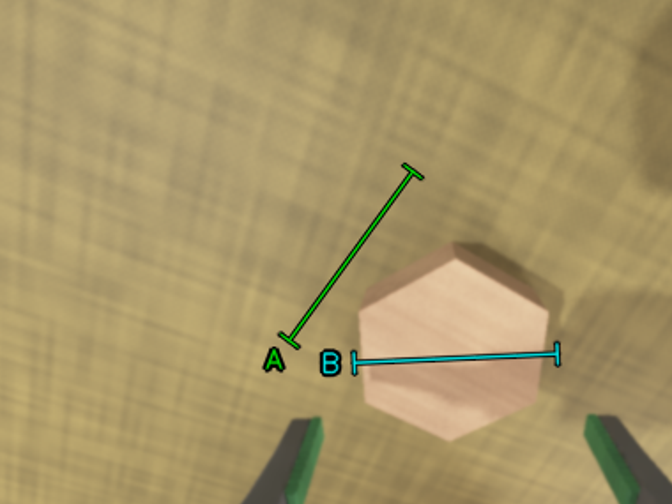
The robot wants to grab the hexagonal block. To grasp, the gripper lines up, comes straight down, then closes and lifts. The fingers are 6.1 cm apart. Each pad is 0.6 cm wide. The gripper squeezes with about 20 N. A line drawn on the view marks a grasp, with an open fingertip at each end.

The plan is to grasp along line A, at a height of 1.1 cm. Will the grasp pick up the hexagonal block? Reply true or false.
false
